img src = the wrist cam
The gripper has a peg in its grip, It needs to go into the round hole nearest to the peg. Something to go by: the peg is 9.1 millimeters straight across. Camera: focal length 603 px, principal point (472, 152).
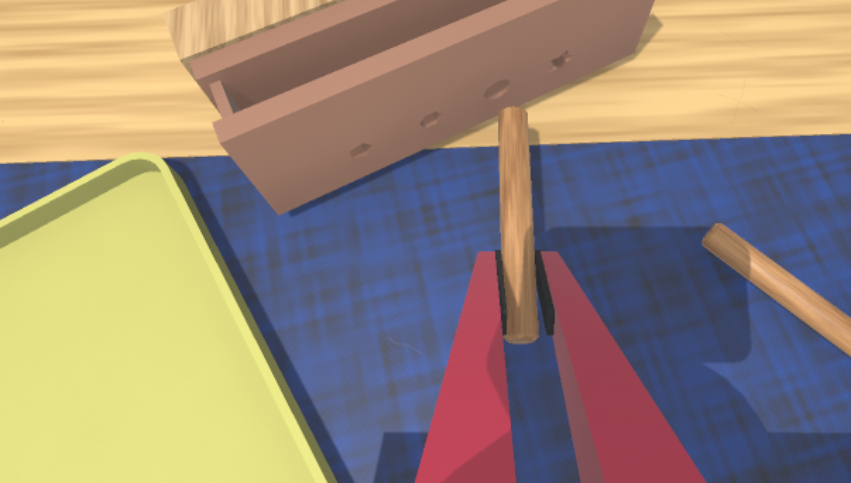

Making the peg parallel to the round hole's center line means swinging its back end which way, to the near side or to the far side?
Far side

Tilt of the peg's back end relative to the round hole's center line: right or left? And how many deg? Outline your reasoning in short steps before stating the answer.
Leading end at (512, 111)
50 mm back along its center line: (518, 269)
If it were straight, that would be at (601, 250)
The difference has a component of 78.9 px left
At about 3.67 px/mm, that's 78.9 / 3.67 = 21.5 mm
Its back end leans asin(21.5 / 50) = 25° that way, so its leading end points right
Answer: Left, 25°

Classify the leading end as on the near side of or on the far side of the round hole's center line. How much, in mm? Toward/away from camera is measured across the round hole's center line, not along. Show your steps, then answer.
Leading end at (512, 111), round hole at (497, 89)
Gap along the axis ≈ 10.3 mm
Pushed straight in, it lands at (496, 86)
Its miss has a component of 3.1 px to the near side
Scale that way ≈ 1.48 px/mm
Offset = 3.1 / 1.48 = 2.1 mm
Answer: Near side, 2.1 mm

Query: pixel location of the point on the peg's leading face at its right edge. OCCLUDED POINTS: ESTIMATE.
(523, 109)

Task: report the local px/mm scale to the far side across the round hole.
1.5
